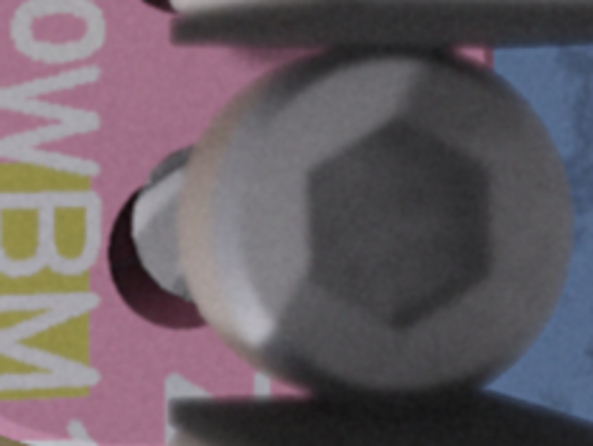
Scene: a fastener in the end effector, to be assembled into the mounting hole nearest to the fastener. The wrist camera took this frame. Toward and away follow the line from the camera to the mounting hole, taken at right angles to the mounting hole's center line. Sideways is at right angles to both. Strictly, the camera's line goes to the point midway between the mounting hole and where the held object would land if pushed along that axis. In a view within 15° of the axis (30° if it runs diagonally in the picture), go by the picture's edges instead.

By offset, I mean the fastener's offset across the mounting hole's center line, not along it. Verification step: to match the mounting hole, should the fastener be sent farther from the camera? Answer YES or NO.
YES
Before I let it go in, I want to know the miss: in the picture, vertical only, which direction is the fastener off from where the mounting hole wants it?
Up
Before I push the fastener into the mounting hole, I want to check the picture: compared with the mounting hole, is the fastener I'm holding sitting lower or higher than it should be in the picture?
higher
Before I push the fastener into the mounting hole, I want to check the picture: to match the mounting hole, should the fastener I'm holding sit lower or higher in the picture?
lower
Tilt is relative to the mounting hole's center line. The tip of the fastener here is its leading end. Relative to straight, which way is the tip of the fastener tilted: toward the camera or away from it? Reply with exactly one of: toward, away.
away
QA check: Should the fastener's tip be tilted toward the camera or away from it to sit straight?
The tip should be tilted 9° toward the camera.
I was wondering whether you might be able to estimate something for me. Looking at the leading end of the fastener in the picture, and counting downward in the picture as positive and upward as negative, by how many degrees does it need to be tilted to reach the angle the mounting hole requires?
-4°
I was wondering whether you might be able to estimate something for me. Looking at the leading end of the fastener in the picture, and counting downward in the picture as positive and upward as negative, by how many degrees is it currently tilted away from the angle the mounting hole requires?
+4°
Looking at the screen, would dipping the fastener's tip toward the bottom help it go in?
No
